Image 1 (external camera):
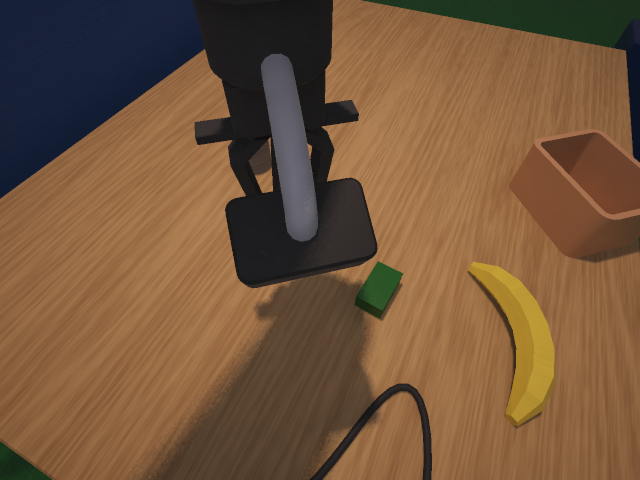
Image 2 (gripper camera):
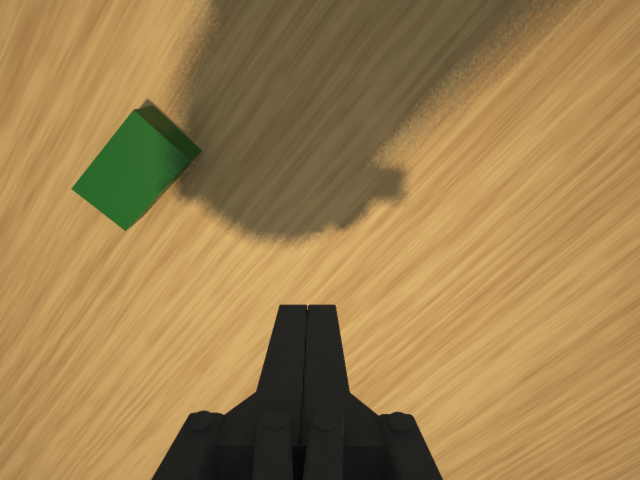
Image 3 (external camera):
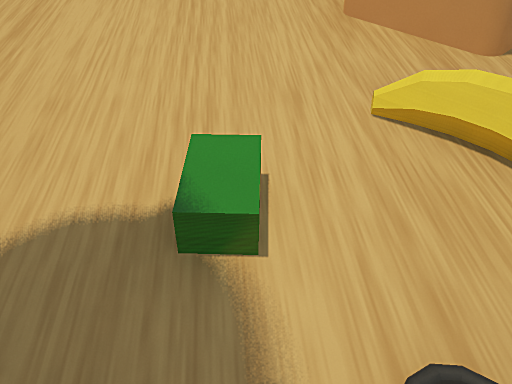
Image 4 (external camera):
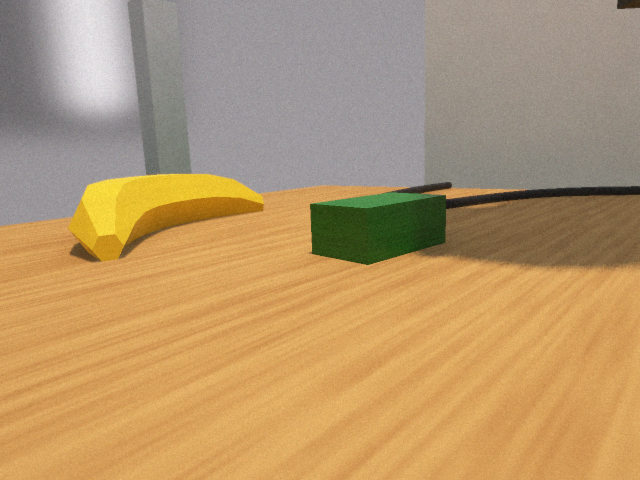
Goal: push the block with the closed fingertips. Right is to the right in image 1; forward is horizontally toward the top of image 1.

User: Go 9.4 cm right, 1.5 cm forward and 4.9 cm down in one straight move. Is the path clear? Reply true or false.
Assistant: true
